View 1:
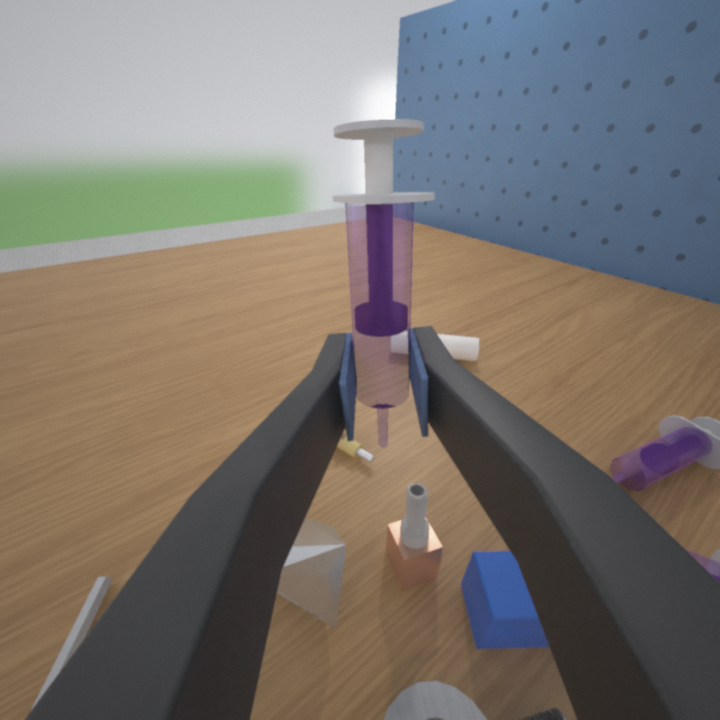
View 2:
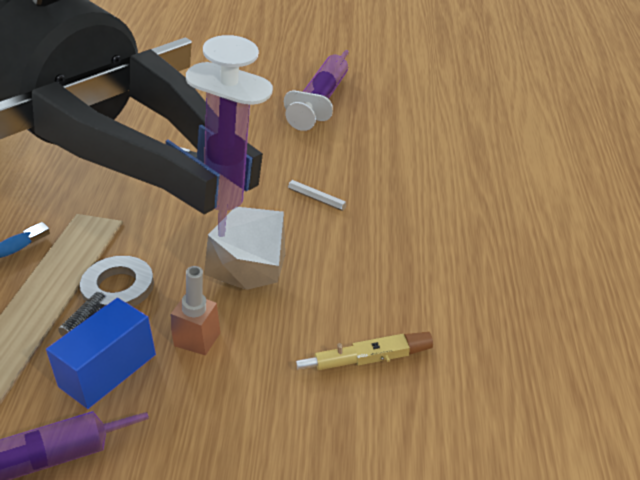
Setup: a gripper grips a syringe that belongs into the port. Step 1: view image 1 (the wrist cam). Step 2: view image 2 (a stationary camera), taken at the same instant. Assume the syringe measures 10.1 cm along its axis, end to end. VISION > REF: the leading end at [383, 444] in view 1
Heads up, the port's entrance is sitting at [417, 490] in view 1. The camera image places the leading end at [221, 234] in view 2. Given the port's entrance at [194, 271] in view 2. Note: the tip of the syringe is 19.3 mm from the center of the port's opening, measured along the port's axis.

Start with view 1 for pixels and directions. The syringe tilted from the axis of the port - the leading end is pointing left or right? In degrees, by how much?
0.7° right
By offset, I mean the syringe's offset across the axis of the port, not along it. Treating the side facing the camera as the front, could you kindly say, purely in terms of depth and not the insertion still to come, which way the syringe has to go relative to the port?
Toward the front
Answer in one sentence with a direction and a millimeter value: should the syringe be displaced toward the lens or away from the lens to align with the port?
It should be displaced 3 mm toward the lens.
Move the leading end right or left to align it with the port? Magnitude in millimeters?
14 mm right
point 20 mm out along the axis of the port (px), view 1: [419, 450]
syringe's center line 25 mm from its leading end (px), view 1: [382, 389]
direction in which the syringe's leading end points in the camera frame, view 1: [0.04, 0.89, 0.45]
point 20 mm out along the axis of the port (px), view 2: [194, 241]
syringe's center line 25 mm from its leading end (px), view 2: [223, 194]
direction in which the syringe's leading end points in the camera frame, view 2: [-0.11, 0.74, 0.67]
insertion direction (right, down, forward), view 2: [-0.11, 0.73, 0.68]
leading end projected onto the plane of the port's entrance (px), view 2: [220, 263]
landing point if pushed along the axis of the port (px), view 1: [383, 481]
